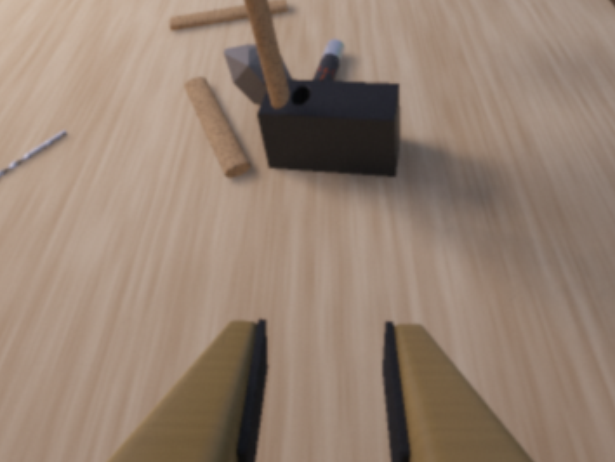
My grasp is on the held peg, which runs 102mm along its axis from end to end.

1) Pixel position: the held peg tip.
[280, 98]
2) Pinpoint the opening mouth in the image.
[301, 94]
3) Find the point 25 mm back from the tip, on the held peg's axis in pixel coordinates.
[272, 63]
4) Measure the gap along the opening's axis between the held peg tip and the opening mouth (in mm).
10.0
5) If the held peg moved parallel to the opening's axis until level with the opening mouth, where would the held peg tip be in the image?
[283, 112]
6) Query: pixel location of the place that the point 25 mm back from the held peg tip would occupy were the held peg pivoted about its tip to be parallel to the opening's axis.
[273, 61]
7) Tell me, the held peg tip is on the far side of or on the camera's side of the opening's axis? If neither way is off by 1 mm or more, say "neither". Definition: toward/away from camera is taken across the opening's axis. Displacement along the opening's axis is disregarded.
Camera's side
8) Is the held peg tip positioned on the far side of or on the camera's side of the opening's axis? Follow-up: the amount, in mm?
13.1 mm to the camera's side
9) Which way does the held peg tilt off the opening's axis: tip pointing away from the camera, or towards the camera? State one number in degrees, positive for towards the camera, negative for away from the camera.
-3
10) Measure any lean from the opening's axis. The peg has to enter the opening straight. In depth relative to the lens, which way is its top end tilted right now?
Toward the lens
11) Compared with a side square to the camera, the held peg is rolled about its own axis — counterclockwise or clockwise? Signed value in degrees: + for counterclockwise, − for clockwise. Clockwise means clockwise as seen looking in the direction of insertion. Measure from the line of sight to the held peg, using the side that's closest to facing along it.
-23
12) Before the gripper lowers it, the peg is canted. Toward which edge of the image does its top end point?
Left
